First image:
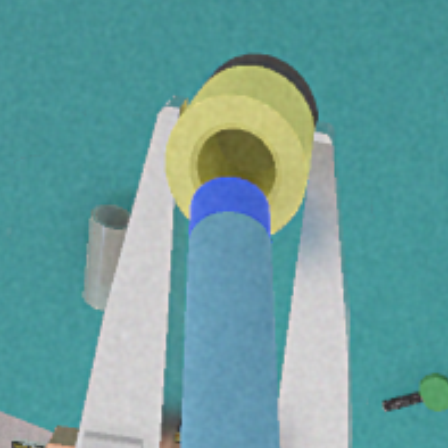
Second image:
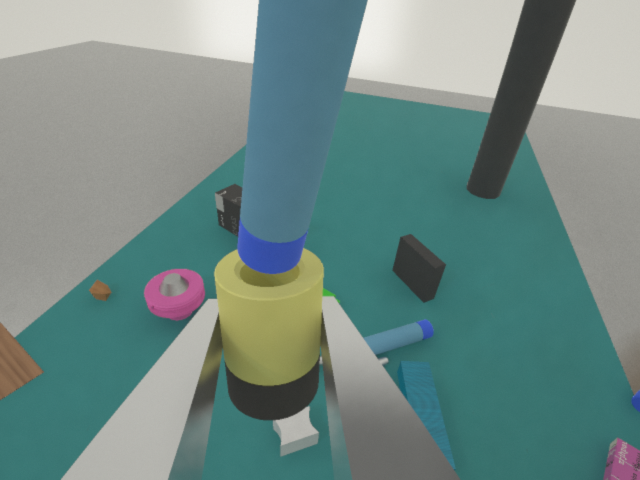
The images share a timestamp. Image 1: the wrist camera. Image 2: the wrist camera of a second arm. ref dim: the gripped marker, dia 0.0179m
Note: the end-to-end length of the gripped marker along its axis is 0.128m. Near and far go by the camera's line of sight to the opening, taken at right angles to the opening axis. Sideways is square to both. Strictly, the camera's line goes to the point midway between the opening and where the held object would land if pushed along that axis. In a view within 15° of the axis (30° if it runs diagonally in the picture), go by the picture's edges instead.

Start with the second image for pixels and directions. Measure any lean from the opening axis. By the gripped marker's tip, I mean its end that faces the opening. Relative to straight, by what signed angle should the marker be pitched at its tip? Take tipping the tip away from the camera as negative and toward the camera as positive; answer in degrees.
+18°
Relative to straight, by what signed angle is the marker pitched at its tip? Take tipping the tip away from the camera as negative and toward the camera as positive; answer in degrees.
-18°
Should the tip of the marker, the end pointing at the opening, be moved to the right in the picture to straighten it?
Yes
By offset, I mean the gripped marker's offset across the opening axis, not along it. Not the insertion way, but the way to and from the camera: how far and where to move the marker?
5.7 mm farther from the camera
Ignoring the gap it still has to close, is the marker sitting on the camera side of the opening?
Yes
